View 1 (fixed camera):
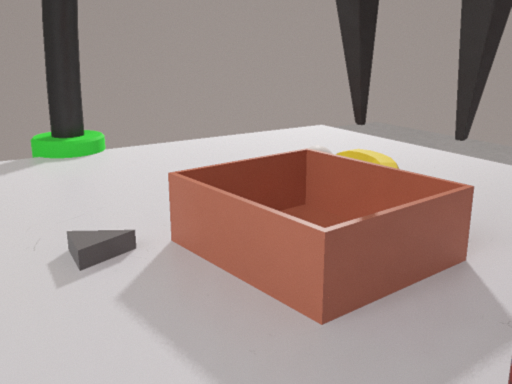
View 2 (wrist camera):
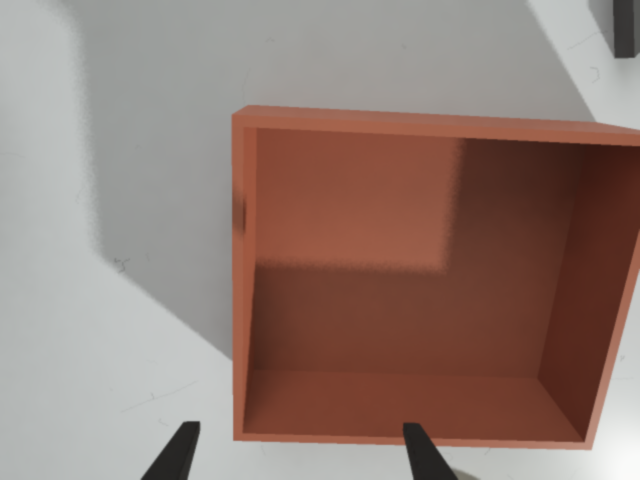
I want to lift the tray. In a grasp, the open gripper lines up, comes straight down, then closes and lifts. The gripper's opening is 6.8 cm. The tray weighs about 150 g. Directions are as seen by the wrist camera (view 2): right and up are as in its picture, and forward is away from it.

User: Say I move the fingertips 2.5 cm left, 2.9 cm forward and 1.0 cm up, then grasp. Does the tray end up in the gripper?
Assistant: No

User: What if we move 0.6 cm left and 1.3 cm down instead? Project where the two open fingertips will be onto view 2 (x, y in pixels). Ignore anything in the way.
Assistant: (181, 463) and (384, 464)

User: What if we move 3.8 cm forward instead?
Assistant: (222, 390) and (387, 392)
